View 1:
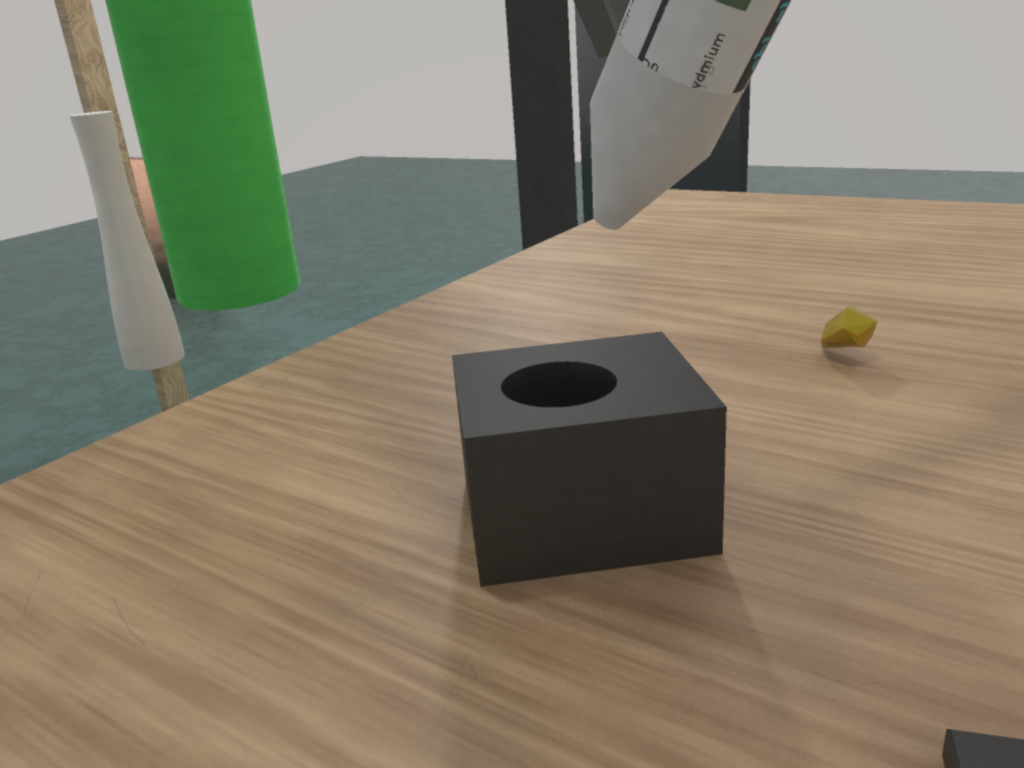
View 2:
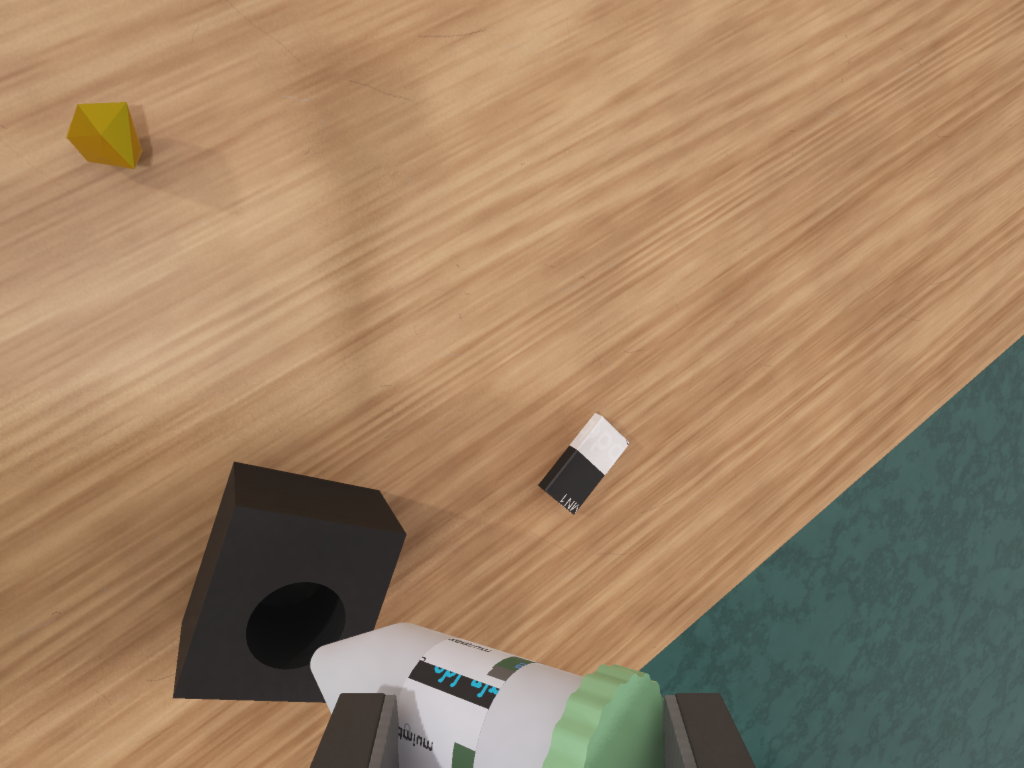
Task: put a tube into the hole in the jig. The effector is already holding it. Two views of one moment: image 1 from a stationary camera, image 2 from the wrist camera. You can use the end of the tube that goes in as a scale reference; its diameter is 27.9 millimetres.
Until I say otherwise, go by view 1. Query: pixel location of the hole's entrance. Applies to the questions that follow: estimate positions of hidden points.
(558, 383)
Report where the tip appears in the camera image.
(607, 220)
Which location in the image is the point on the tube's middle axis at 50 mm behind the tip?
(704, 10)
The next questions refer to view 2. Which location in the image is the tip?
(322, 660)
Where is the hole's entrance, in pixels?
(297, 626)
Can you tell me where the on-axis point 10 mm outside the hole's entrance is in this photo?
(300, 645)
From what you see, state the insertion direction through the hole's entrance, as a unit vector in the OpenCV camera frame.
[-0.41, -0.20, 0.89]
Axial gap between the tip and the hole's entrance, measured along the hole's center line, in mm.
38.6 mm
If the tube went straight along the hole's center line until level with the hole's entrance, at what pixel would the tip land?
(304, 582)
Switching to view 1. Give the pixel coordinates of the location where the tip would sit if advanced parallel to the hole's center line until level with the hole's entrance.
(612, 373)
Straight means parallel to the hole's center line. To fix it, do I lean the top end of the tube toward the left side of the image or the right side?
Left side
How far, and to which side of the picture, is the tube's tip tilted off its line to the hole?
23° to the left
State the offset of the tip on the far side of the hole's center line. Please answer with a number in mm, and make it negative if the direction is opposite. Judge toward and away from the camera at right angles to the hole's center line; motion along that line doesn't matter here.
4.5
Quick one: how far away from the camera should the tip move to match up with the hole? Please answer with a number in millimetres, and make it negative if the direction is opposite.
-4.5
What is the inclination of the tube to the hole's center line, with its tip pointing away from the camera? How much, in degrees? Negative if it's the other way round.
21
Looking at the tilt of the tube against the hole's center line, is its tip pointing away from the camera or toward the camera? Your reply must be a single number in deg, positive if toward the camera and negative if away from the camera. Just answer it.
-21
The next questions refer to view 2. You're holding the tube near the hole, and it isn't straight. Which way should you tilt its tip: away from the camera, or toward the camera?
toward
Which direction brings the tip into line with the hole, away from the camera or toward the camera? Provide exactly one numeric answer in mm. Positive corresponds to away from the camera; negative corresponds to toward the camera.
13.4
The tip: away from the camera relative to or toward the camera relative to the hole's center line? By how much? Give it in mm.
toward, 13.4 mm
